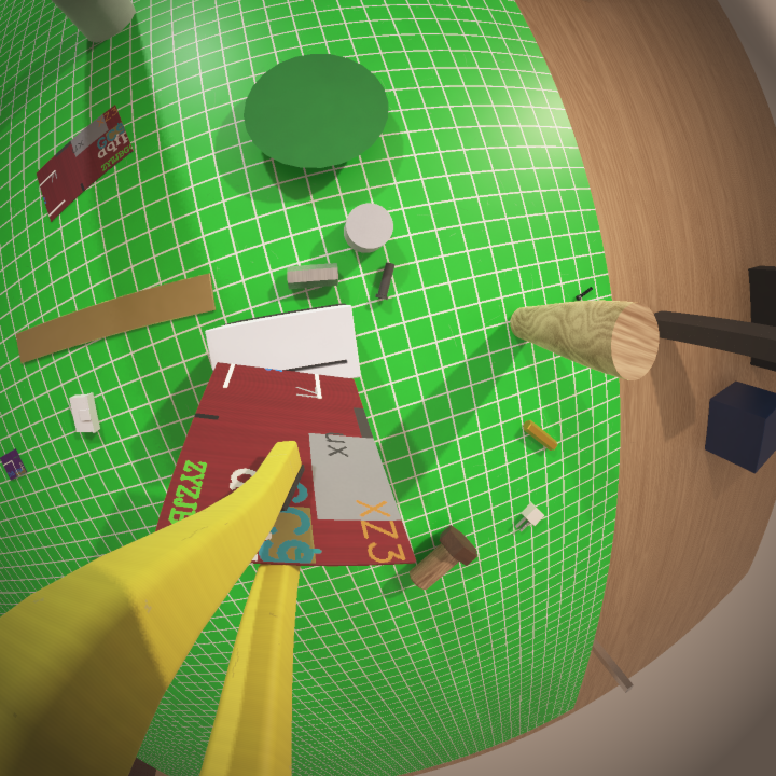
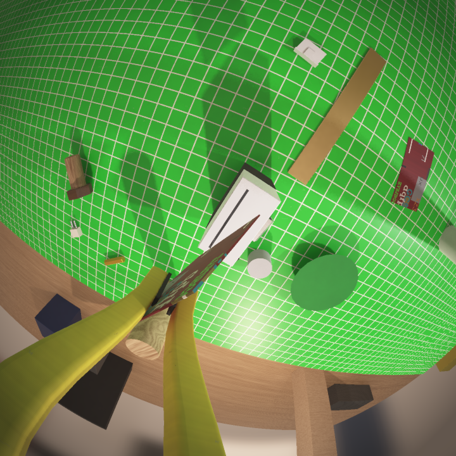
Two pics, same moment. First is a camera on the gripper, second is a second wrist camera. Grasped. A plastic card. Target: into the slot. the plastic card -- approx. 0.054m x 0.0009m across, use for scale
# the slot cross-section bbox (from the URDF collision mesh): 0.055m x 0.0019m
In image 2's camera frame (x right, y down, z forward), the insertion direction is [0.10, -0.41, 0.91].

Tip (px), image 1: (285,371)
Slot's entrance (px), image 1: (285,371)
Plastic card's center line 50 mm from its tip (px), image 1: (283,452)
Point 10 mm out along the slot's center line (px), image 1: (283,376)
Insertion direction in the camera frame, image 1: [-0.19, -0.23, 0.95]
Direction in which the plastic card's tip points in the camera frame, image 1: [-0.23, -0.47, 0.85]
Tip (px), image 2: (227,237)
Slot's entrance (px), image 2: (227,220)
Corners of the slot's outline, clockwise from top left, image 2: (246,189), (248,191), (210,248), (208,246)
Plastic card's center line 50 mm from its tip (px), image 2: (190,272)
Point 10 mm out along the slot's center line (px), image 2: (225,226)
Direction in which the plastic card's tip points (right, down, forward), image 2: [0.32, -0.28, 0.91]
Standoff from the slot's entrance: 19.7 mm
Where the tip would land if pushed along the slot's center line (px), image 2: (229,225)
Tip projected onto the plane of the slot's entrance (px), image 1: (289,362)
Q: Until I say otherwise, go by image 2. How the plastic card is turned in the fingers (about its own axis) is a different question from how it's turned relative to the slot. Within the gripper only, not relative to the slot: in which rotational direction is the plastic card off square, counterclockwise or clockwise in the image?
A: Clockwise
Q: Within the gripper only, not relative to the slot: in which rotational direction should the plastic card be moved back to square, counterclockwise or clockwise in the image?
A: Counterclockwise
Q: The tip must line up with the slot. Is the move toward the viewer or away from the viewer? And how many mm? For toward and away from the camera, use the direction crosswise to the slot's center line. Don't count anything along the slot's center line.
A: Toward, 3.4 mm
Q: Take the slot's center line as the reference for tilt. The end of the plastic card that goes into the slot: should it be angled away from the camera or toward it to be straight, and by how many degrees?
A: Toward the camera, 3.9°
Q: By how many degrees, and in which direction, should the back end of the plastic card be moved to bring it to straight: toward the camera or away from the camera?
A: 3.9°, away from the camera
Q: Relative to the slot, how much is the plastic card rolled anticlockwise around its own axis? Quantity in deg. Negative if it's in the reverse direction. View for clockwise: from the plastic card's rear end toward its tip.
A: -18.3
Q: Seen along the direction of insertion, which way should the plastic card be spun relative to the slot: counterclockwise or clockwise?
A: It should be spun counterclockwise.
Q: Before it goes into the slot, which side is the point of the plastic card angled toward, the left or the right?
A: It's angled toward the right.
